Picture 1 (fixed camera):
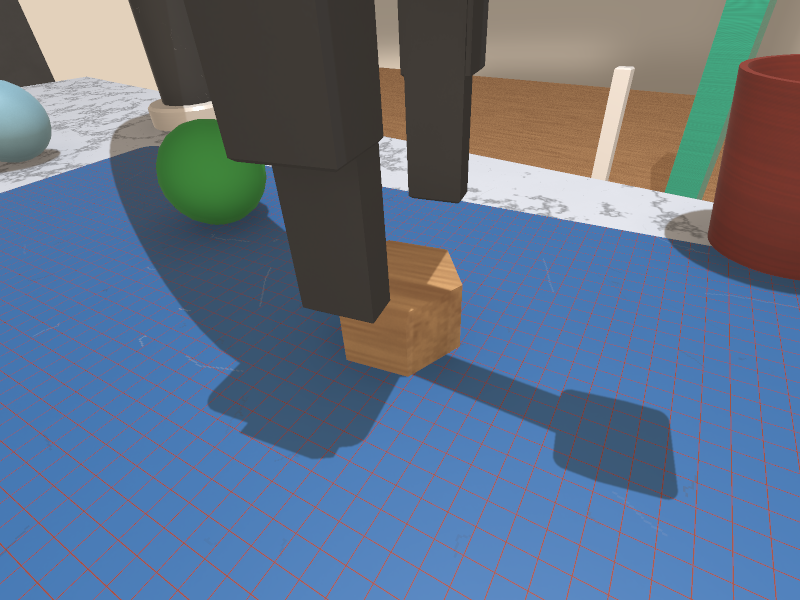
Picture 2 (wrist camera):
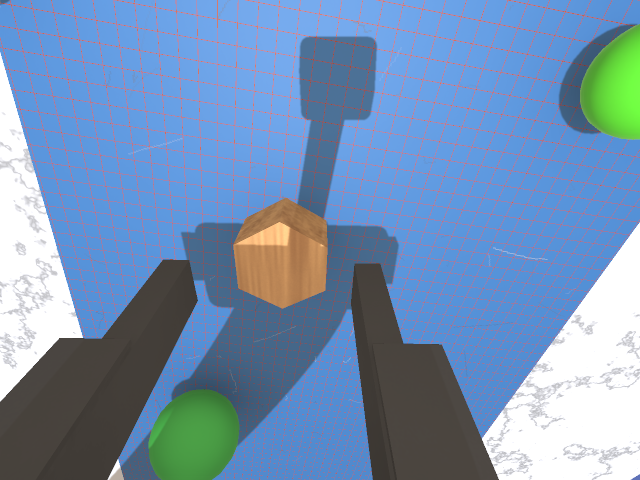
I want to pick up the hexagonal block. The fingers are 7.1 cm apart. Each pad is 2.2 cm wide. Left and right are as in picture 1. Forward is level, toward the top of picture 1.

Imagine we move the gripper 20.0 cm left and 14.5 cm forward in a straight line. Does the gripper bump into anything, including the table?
Yes
